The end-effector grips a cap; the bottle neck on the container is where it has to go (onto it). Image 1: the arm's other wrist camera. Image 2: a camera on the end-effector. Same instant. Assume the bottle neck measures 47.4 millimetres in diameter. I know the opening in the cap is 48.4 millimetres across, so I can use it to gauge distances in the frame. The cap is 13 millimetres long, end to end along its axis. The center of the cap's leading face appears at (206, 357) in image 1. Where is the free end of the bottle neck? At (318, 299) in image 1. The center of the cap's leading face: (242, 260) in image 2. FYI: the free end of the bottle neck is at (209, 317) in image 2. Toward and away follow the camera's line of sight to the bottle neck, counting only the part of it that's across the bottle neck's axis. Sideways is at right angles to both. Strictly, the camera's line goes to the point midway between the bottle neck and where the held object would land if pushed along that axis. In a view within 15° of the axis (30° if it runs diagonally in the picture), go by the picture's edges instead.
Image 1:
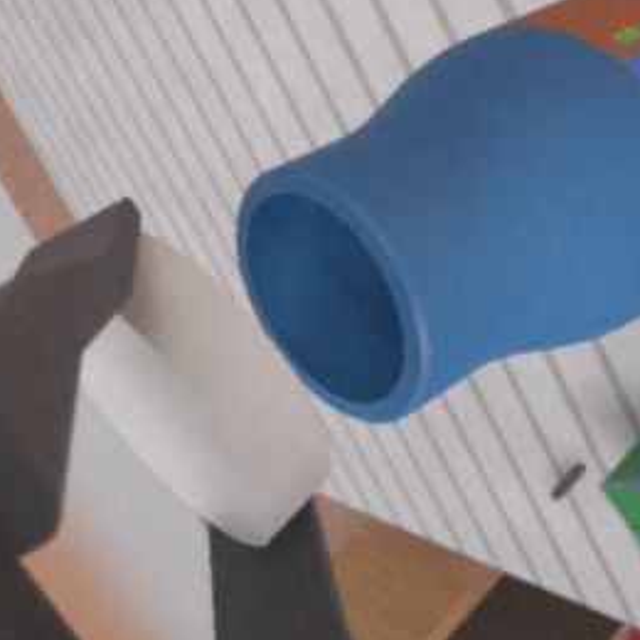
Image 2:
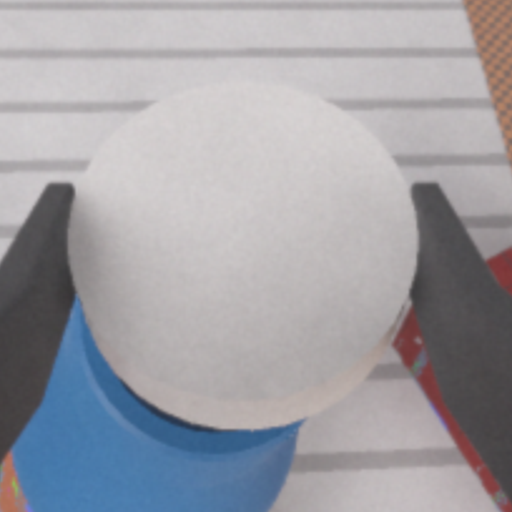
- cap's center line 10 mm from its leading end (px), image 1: (160, 399)
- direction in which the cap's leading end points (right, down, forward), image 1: [0.72, -0.56, 0.41]
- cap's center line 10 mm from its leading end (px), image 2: (242, 231)
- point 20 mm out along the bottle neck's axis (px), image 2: (236, 270)
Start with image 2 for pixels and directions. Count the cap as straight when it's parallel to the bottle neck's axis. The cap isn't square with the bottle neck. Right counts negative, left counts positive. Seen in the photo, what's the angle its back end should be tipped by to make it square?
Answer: -12.5°
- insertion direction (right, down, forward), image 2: [-0.24, 0.61, 0.75]
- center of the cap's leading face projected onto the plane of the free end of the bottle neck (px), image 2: (211, 316)
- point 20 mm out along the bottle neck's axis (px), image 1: (225, 349)
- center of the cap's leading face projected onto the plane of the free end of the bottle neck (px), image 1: (317, 297)
